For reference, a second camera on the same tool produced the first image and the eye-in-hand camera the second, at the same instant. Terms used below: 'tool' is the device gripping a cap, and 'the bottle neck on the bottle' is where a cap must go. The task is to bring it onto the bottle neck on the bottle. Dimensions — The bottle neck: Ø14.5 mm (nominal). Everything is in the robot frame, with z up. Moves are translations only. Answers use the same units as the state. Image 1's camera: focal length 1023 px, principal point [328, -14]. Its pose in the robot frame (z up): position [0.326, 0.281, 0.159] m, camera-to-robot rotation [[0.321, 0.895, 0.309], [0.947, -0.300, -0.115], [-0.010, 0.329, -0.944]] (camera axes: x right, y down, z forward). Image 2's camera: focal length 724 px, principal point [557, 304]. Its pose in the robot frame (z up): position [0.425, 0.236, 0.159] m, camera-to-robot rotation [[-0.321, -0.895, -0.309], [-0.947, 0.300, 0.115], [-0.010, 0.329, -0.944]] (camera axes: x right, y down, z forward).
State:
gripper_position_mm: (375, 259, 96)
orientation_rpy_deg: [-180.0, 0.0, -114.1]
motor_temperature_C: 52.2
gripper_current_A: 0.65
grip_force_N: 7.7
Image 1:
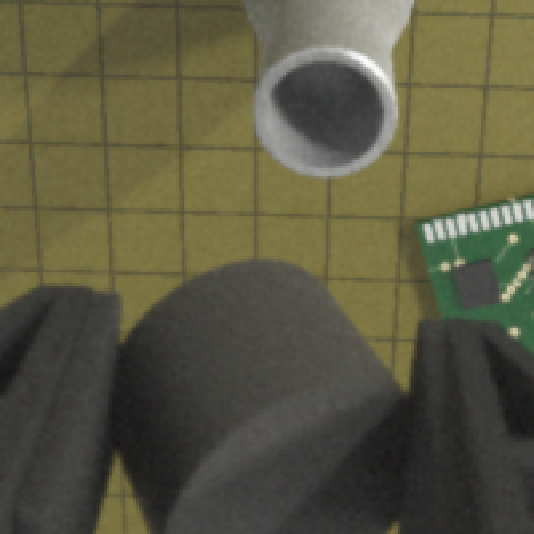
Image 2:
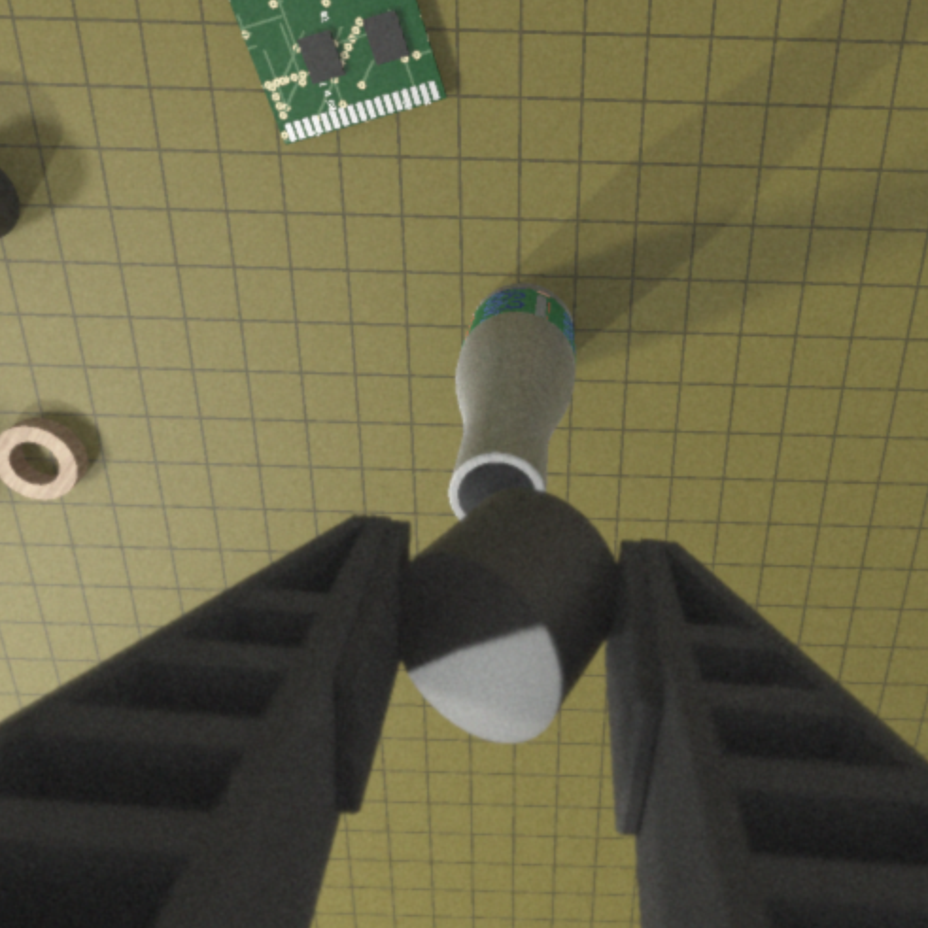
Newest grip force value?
7.7 N
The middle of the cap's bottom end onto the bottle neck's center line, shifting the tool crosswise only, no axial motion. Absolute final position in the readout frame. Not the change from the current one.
(369, 269, 96)
